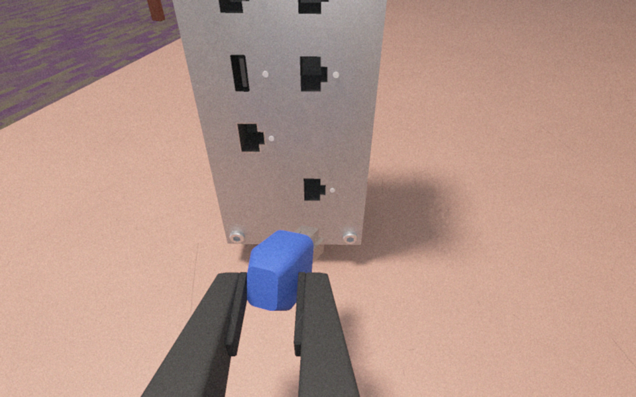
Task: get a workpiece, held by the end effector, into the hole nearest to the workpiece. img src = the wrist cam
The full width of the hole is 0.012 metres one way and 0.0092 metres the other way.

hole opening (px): [312, 189]
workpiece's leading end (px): [309, 241]
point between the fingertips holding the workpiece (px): [273, 278]
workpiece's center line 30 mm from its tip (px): [271, 279]
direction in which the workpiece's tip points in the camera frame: [0.33, -0.26, 0.91]
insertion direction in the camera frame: [0.00, -0.64, 0.77]
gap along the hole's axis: 29.9 mm
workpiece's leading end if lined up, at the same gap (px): [310, 241]
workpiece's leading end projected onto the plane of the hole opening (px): [311, 190]
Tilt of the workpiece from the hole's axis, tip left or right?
right
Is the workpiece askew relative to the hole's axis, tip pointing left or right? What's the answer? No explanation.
right
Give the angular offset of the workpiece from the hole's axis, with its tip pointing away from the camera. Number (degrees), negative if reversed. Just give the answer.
+23
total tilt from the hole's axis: 30°
